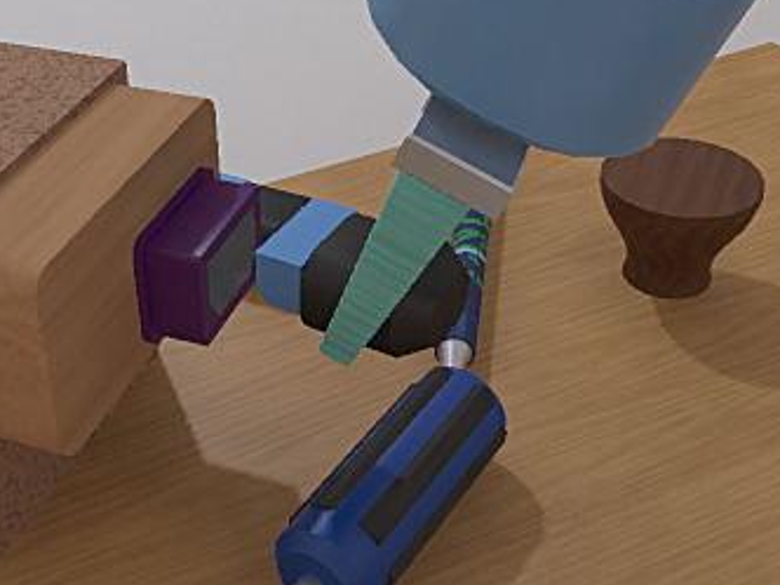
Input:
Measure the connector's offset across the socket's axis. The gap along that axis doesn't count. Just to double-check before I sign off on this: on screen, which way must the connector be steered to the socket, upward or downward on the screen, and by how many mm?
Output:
Downward, 4.4 mm
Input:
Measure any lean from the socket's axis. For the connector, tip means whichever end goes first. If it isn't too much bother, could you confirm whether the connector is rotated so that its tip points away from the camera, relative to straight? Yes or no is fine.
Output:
Yes
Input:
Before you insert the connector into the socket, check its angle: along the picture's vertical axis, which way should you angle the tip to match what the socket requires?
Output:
Down
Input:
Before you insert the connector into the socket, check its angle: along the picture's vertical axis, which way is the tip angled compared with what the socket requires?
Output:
Up
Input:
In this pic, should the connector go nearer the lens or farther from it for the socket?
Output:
Farther
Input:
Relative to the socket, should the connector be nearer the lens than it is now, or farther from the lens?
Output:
Farther
